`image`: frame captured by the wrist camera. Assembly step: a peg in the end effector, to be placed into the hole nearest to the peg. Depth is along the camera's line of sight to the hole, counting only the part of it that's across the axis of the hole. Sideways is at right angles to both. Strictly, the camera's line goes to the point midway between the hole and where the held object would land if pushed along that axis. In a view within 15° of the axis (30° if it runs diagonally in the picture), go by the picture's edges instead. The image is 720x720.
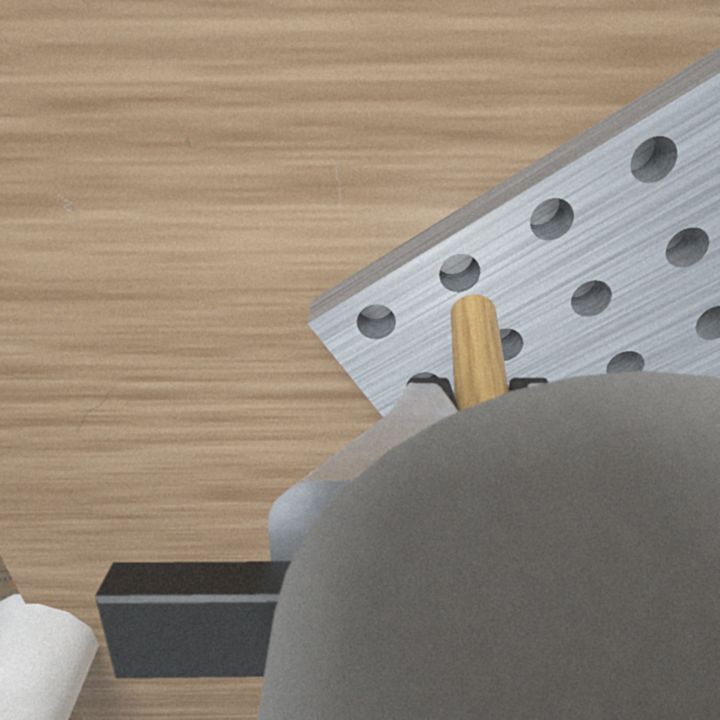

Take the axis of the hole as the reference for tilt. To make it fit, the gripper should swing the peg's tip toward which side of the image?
Left

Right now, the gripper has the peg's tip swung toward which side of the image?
Right

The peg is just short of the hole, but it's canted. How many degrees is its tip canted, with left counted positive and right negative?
-7.9°

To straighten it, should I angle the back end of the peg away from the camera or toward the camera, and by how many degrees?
Toward the camera, 5.1 degrees

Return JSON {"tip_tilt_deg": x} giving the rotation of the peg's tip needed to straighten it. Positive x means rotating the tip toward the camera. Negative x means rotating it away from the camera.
{"tip_tilt_deg": -5.1}
